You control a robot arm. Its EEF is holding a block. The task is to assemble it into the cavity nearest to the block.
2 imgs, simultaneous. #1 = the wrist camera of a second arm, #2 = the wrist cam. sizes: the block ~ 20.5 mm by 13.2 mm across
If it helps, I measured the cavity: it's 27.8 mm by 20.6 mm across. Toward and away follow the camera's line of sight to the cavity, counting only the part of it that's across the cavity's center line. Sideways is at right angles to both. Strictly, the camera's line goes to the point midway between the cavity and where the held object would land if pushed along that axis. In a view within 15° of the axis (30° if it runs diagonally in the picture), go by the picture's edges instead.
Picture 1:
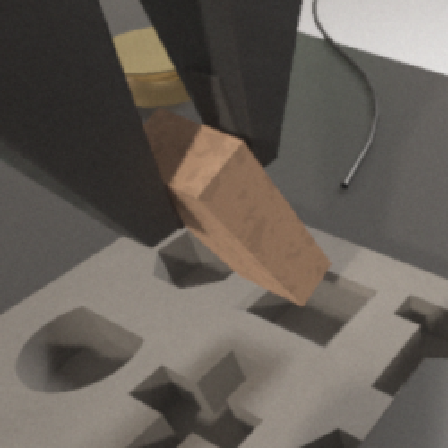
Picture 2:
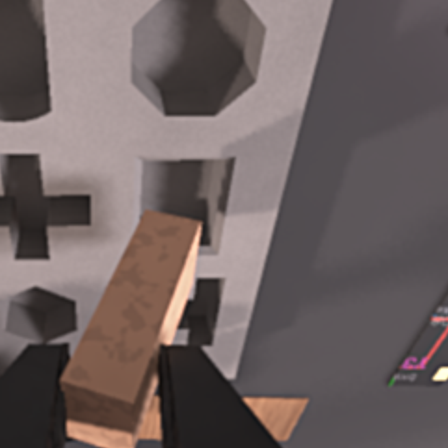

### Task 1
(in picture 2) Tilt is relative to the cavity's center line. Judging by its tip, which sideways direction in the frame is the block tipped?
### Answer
Right
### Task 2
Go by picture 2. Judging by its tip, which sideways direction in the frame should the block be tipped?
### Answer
Left
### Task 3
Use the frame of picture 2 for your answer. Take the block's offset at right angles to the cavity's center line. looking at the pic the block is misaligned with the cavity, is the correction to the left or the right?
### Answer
to the right
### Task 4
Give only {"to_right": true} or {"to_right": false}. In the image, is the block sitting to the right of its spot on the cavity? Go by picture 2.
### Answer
{"to_right": false}
